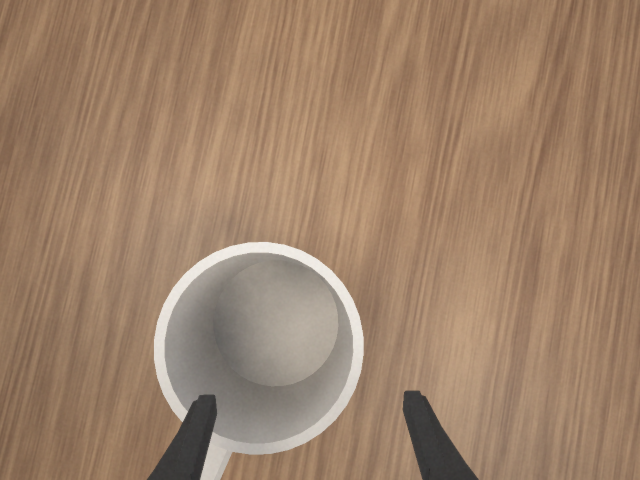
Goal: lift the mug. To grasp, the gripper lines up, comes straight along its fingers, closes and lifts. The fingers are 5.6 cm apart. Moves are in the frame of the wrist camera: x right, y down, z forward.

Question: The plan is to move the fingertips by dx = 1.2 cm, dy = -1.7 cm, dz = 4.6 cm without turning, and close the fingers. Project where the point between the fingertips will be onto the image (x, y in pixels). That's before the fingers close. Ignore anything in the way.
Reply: (343, 318)

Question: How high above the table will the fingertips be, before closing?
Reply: 5.2 cm

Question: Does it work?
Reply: Yes.
